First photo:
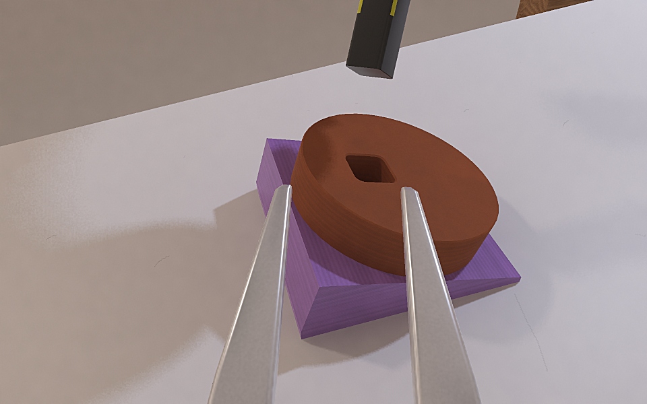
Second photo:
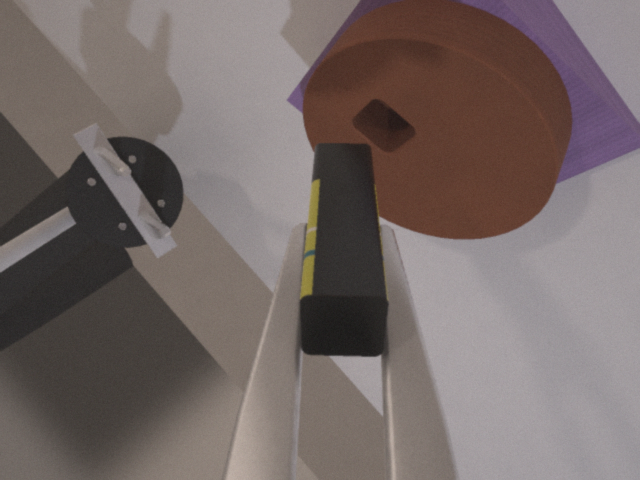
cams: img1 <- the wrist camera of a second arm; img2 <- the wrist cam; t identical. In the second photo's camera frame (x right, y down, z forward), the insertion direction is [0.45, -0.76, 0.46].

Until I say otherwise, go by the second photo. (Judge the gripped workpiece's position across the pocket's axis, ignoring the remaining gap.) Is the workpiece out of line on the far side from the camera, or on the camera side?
On the camera side, 20.0 mm.
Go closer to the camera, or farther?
Farther.
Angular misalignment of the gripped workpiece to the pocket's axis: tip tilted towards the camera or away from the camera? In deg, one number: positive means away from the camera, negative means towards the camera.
30
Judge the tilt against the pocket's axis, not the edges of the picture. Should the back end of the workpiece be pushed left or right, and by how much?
Left, 15°
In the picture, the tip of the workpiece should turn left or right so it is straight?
right
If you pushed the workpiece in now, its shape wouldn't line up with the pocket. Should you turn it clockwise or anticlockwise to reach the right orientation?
Turn it clockwise.
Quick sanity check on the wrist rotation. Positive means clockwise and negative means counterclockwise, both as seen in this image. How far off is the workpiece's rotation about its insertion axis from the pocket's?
-35°
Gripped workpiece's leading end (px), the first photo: (369, 72)
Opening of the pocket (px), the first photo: (370, 167)
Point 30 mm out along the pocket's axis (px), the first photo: (391, 116)
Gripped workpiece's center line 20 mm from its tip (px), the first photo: (378, 30)
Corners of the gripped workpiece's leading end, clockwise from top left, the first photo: (343, 65), (379, 69), (394, 79), (360, 75)
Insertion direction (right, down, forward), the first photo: [-0.27, 0.76, 0.60]
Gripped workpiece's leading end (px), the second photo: (342, 168)
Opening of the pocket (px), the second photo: (382, 128)
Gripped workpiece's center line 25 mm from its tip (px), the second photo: (342, 208)
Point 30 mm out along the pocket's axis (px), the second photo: (350, 180)
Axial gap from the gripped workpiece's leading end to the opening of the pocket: 41.7 mm
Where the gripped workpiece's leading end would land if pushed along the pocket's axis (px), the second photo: (391, 90)
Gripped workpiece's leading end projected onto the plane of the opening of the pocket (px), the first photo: (343, 145)
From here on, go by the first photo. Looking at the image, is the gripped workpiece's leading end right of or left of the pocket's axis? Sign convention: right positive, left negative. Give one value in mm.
-17.1
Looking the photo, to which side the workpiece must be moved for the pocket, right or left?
Right
